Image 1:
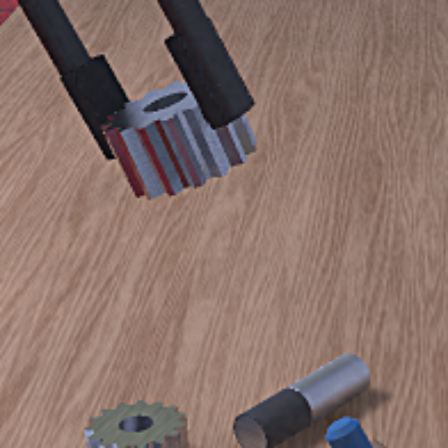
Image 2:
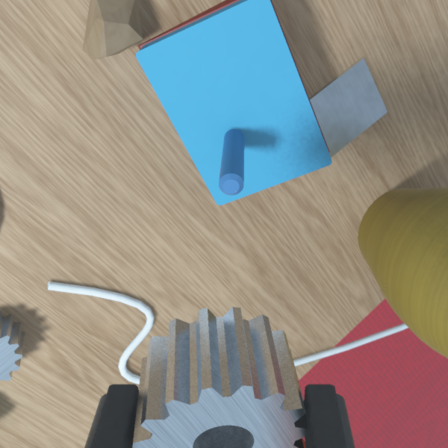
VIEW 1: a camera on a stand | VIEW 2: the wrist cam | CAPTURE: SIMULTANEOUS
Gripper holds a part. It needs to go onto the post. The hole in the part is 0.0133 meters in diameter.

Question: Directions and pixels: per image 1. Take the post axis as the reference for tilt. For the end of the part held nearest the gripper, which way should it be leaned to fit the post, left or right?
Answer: left
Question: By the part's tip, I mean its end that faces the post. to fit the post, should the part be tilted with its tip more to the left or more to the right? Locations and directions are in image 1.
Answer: right
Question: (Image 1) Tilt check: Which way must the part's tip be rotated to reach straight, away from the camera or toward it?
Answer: The tip must be rotated 5° toward the camera.
